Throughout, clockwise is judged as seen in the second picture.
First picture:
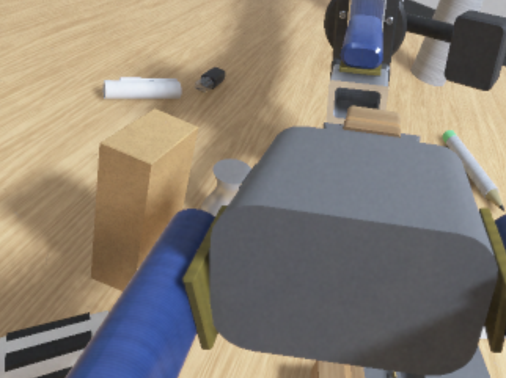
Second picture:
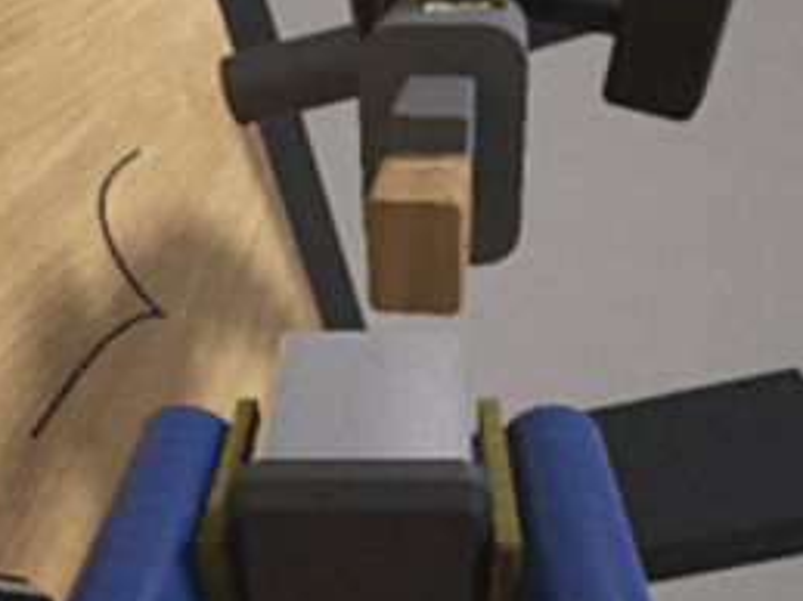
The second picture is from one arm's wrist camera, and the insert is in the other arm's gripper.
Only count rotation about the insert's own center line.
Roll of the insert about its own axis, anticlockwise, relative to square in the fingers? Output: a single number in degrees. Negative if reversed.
7
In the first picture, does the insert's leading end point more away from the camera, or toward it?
away
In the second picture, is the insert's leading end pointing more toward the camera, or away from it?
toward
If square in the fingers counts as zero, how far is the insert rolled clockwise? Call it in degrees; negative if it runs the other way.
-7
